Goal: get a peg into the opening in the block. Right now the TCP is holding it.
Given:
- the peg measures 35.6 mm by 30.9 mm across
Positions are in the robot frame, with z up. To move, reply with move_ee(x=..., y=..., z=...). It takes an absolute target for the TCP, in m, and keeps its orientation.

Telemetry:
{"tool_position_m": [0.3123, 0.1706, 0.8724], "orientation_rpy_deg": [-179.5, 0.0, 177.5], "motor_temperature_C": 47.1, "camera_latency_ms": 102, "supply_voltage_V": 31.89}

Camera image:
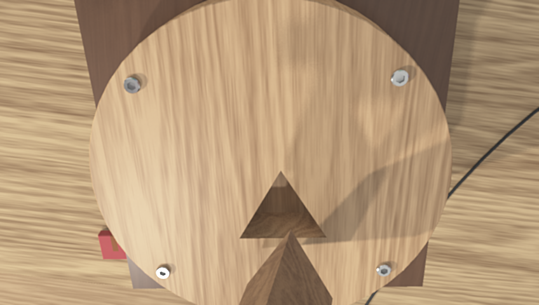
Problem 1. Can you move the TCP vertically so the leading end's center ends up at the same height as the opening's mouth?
move_ee(x=0.3123, y=0.1706, z=0.8567)
